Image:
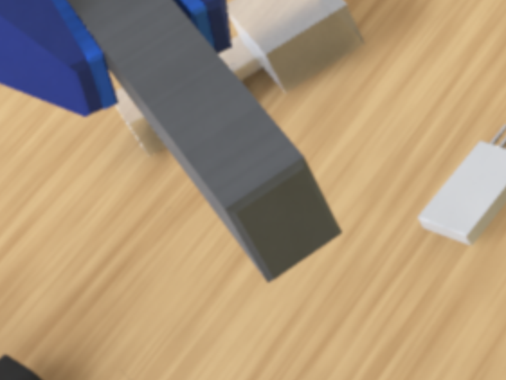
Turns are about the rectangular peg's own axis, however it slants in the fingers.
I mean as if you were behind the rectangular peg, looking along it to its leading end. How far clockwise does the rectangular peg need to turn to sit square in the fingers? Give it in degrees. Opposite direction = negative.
-9
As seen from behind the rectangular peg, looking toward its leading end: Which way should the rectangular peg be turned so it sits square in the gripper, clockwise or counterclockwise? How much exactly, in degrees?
Counterclockwise, 9°
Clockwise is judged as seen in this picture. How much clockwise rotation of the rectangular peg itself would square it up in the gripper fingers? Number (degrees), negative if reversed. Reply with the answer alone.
9
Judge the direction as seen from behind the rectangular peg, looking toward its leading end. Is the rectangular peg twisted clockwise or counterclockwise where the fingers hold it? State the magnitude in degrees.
Clockwise, 9°
